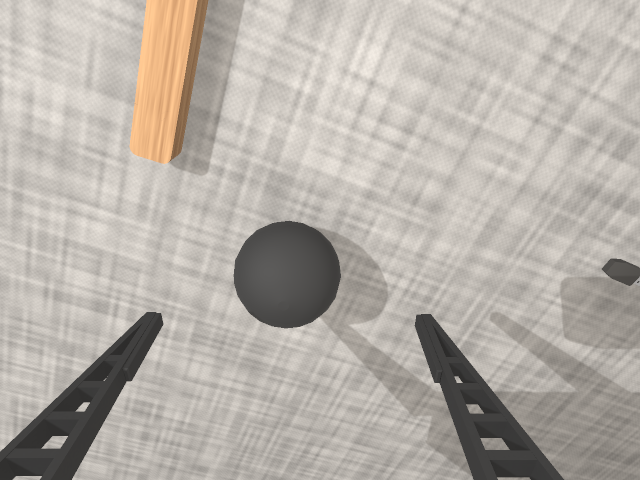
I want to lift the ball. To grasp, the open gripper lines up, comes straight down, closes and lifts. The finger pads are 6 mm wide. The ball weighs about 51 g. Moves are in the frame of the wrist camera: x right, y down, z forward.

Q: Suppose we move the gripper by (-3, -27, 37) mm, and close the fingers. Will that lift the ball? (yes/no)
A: no
